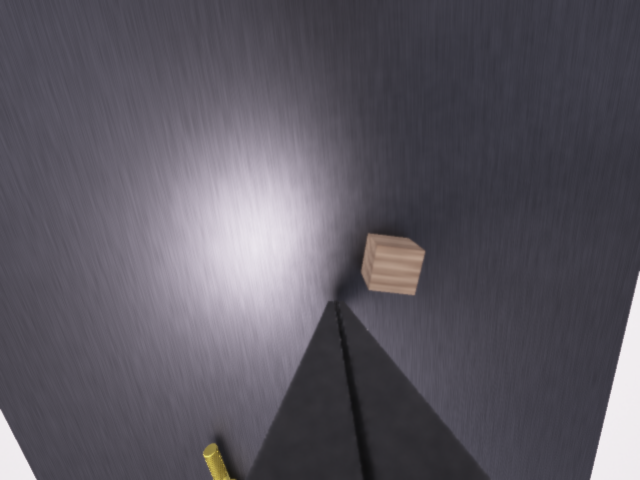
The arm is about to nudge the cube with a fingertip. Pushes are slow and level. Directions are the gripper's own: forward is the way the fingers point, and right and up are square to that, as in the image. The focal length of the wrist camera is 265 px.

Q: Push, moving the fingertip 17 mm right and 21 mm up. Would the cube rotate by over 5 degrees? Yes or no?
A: Yes
